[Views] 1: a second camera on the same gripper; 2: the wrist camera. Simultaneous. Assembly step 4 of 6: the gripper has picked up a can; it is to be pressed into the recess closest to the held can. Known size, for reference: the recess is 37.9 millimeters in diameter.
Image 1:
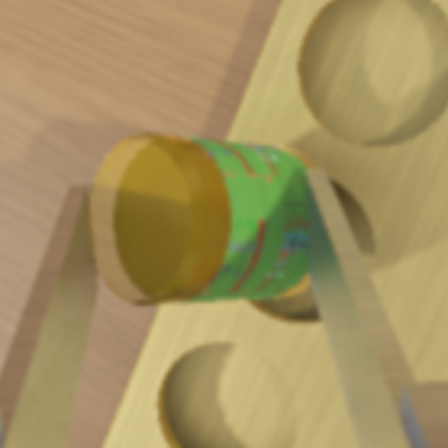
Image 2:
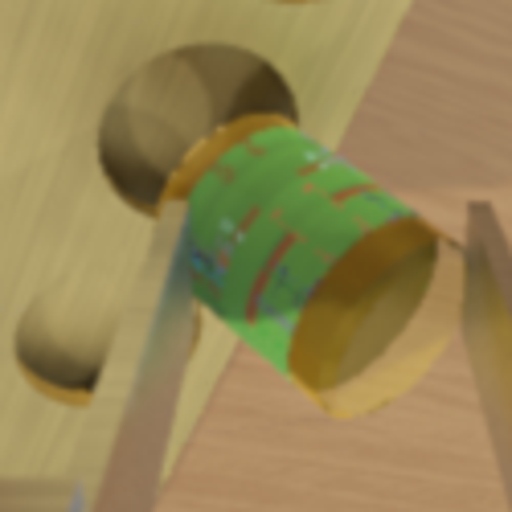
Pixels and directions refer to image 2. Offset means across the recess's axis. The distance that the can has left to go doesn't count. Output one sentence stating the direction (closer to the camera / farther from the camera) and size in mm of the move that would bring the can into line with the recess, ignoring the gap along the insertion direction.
Move it 7.5 mm closer to the camera.

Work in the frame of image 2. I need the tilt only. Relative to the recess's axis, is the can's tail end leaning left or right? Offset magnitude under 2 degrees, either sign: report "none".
right

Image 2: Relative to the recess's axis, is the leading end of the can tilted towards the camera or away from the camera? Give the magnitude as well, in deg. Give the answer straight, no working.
towards, 15 degrees

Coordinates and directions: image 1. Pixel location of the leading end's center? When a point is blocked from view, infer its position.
(280,222)

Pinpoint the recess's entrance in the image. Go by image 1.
(297,248)

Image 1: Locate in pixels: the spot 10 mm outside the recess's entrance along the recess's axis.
(287,253)

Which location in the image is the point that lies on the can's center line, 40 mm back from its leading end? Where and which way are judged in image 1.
(157,220)

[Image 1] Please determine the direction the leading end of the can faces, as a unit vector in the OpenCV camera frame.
[0.70, 0.00, 0.71]

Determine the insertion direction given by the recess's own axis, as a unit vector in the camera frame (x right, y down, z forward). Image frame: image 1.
[0.33, -0.11, 0.94]

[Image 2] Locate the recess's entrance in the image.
(200,137)

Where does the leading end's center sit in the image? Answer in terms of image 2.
(224,195)

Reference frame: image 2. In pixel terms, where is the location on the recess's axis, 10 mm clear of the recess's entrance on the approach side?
(214,165)

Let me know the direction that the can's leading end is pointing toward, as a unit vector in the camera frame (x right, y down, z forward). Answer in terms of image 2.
[-0.68, -0.54, 0.50]

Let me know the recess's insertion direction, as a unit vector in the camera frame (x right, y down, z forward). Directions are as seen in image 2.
[-0.32, -0.58, 0.75]

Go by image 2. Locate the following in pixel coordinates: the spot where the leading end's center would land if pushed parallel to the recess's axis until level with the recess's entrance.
(212,170)

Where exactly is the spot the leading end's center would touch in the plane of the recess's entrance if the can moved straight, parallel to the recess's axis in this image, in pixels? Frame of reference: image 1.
(288,218)
